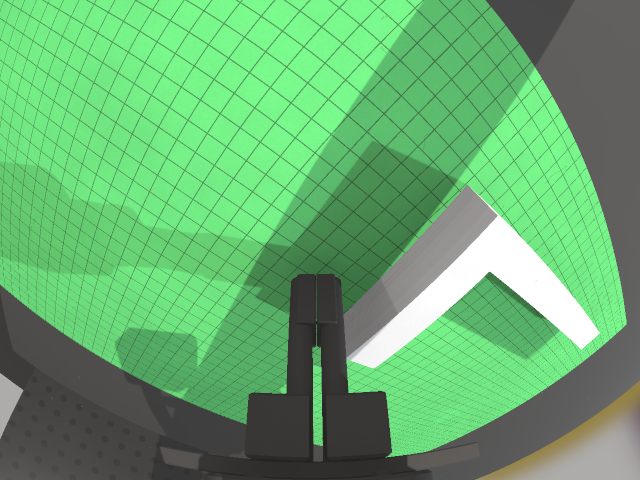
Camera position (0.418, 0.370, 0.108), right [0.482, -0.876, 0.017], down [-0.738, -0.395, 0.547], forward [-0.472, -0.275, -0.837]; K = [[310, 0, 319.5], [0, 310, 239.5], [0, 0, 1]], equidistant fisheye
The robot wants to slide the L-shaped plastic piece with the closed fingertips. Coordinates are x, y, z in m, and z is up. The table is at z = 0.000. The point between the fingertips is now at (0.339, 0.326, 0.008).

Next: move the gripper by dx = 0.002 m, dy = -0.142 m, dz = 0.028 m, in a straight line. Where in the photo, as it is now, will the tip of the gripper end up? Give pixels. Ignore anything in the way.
(521, 388)

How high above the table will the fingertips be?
0.036 m

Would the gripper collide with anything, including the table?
Yes
